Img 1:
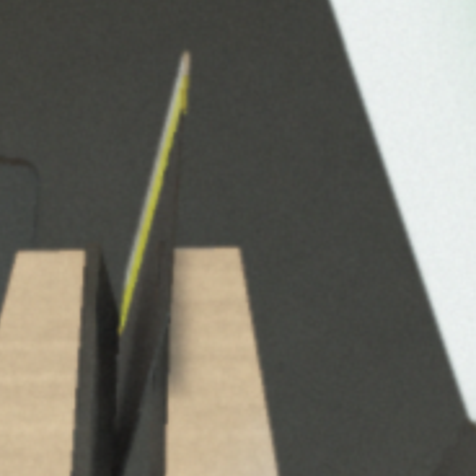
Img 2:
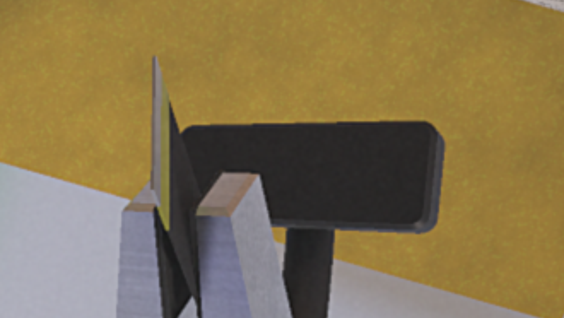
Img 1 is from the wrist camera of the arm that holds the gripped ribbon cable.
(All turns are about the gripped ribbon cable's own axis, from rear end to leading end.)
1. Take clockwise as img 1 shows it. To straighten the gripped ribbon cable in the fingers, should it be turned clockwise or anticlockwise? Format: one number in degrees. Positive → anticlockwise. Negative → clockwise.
+15
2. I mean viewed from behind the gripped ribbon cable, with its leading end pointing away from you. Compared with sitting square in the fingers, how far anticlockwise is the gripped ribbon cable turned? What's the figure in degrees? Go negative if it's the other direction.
-15
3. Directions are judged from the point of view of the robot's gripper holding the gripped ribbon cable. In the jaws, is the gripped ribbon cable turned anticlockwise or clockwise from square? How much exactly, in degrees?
15° clockwise
